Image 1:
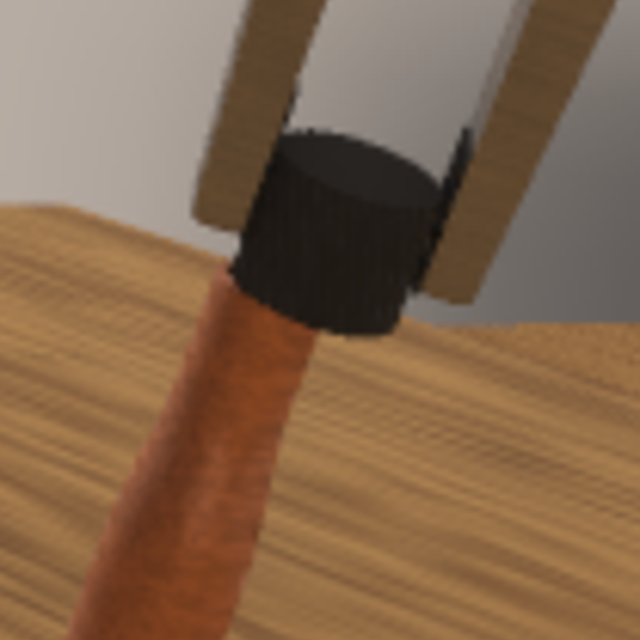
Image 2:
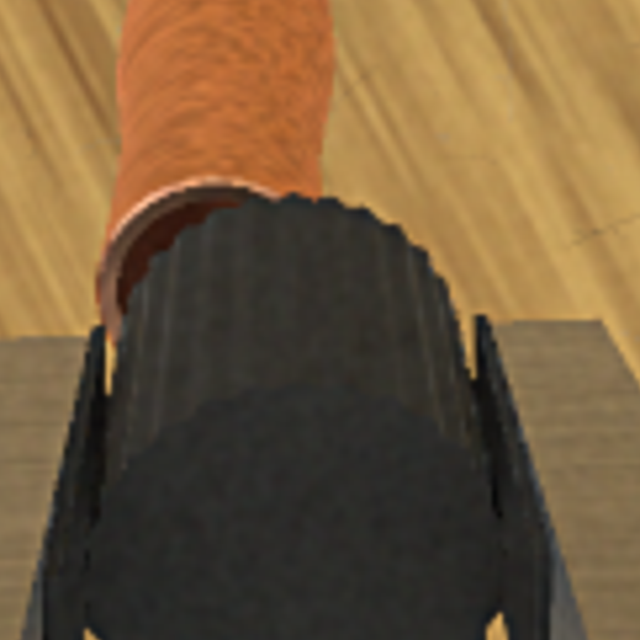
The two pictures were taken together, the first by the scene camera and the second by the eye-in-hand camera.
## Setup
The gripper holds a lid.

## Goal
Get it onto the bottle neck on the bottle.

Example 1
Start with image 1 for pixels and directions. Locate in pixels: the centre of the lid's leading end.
(314, 297)

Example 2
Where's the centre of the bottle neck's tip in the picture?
(273, 284)

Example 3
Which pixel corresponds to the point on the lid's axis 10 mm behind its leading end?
(340, 224)

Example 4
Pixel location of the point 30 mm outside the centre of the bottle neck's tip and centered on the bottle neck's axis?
(354, 64)

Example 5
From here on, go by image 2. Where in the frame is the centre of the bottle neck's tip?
(213, 290)

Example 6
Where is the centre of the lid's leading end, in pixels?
(290, 354)

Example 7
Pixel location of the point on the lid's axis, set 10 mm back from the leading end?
(293, 467)

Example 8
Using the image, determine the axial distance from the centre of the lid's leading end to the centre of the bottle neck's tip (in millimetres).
1 mm

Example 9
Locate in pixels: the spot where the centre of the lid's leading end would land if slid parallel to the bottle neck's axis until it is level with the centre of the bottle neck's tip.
(289, 342)

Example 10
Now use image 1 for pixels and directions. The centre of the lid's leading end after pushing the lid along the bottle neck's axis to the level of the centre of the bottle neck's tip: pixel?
(310, 306)

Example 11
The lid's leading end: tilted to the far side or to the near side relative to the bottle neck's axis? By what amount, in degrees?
Far side, 2 degrees

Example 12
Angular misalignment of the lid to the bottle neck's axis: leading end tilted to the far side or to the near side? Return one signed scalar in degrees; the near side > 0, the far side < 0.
-2

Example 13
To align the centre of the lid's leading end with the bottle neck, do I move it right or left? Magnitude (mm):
Left, 5 mm

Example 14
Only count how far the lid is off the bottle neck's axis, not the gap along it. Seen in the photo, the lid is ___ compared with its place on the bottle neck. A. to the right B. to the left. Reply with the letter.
A

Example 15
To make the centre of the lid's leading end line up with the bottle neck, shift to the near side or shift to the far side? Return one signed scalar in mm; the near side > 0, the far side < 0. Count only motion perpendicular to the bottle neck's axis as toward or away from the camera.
-3

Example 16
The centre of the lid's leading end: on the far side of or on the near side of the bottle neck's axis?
Near side
